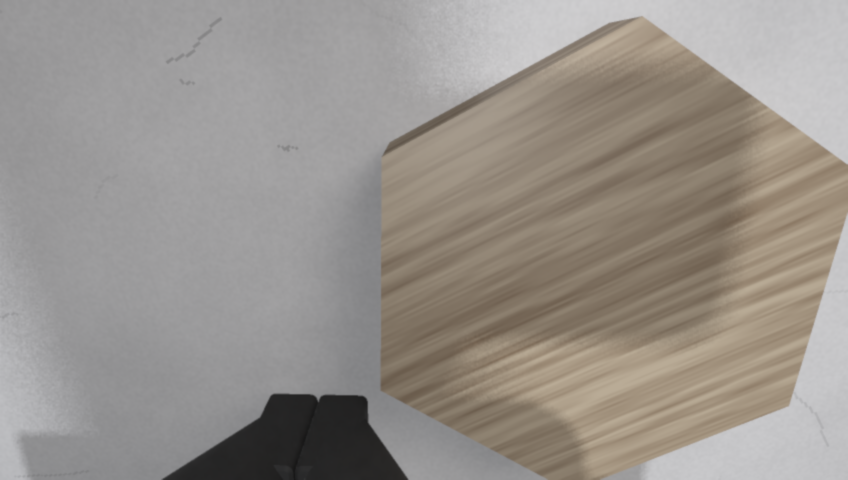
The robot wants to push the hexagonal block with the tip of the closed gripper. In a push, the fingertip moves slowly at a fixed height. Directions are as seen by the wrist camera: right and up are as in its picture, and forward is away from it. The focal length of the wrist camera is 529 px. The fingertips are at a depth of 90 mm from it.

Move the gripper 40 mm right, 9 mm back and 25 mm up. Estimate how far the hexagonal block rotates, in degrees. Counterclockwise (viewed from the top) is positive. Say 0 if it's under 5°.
0
